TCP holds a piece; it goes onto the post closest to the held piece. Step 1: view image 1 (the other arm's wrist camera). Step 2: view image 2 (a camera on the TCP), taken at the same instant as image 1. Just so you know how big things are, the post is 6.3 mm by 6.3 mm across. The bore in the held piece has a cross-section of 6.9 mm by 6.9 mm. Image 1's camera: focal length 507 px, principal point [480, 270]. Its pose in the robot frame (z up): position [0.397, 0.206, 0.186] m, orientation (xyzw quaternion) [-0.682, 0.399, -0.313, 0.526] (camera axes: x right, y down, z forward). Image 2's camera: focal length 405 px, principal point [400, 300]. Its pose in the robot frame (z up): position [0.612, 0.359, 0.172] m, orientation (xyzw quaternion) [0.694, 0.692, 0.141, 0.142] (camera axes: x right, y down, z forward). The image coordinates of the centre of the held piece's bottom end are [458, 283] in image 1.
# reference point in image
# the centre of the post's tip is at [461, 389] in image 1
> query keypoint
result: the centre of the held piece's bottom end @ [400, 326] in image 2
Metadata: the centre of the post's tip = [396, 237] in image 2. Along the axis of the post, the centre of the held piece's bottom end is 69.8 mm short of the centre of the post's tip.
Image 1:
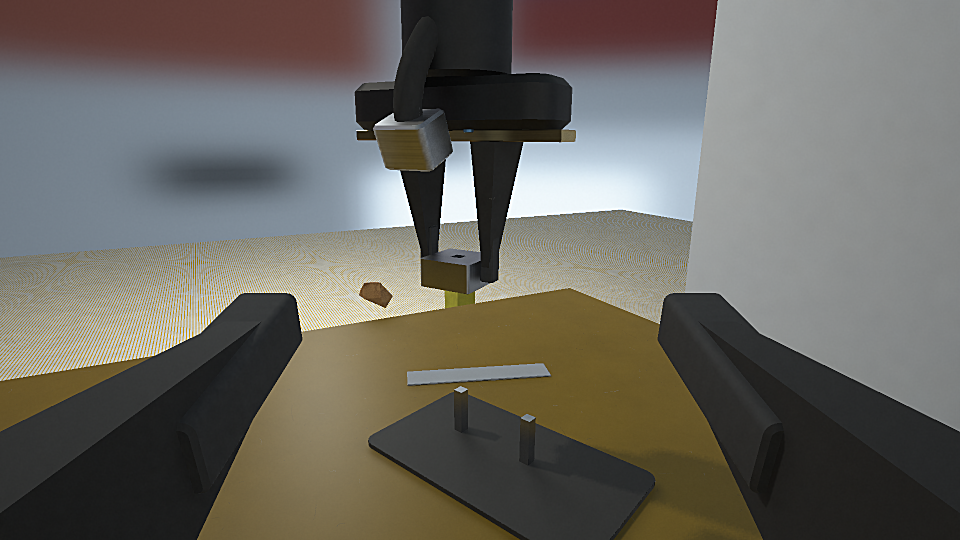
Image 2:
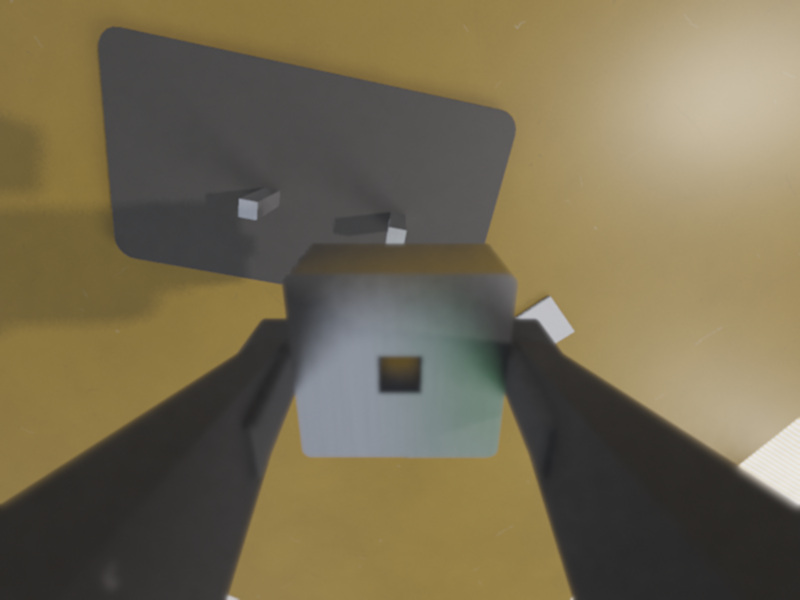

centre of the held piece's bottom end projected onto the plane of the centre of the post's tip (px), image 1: [459, 389]
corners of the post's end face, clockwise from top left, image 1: [454, 389], [460, 386], [468, 389], [461, 392]
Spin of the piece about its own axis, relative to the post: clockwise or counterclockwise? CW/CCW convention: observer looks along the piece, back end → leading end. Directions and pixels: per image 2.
counterclockwise
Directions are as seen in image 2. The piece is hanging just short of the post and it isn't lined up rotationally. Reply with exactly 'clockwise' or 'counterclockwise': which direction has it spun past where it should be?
counterclockwise
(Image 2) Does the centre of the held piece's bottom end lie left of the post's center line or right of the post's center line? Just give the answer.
right
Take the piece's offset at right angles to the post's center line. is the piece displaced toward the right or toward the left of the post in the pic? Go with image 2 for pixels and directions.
toward the right
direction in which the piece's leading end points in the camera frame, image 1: [-0.01, 0.97, 0.25]
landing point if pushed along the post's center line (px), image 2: [400, 237]
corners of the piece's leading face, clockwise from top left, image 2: [306, 242], [493, 242], [479, 397], [320, 397]
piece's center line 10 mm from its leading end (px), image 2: [399, 352]
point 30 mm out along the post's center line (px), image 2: [394, 263]
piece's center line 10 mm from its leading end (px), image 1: [458, 267]
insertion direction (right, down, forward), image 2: [0.00, -0.39, 0.92]
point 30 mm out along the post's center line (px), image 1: [460, 345]
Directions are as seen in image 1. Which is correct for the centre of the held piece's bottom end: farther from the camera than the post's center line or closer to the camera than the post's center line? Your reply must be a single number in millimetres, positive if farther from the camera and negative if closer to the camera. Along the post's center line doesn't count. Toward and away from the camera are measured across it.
0.7
